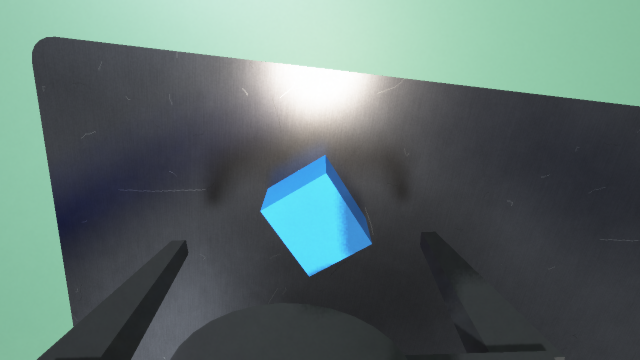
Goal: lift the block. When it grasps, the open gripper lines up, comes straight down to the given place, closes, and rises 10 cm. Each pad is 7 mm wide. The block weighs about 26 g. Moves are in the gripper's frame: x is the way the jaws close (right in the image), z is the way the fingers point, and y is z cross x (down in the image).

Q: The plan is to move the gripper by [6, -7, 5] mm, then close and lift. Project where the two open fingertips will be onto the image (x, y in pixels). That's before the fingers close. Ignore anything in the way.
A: [202, 226] and [433, 218]

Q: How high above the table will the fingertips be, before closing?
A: 19 mm

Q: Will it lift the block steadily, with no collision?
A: Yes

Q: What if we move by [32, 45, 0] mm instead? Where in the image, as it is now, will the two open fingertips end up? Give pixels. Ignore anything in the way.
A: [270, 328] and [483, 321]

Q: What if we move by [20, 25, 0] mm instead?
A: [240, 293] and [461, 286]

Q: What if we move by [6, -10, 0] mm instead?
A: [198, 225] and [437, 217]

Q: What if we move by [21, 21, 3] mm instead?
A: [244, 281] and [464, 274]

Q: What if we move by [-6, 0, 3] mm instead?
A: [175, 242] and [404, 235]
